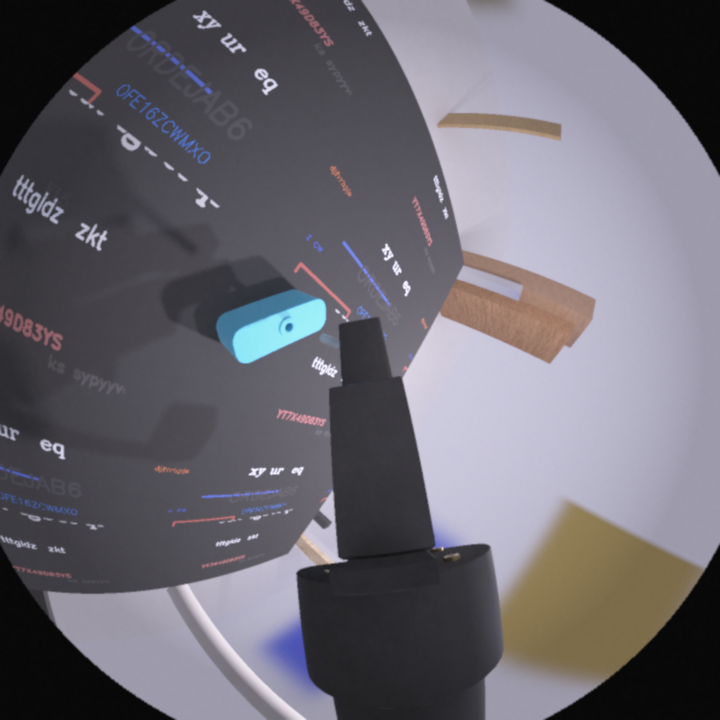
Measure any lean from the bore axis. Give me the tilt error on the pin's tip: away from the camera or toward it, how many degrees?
Away from the camera, 13°
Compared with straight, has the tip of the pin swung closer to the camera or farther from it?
farther
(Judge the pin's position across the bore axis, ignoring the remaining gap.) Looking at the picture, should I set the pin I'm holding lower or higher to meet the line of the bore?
lower
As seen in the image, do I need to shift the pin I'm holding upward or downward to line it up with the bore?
downward
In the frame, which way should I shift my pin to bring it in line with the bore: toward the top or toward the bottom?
bottom
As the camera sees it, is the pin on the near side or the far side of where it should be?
the far side
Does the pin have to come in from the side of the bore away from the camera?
Yes
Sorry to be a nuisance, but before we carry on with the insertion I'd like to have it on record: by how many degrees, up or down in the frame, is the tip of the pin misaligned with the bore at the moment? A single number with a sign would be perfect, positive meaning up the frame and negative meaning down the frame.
-4°
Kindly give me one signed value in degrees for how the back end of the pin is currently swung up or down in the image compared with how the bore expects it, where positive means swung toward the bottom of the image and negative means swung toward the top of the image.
-4°
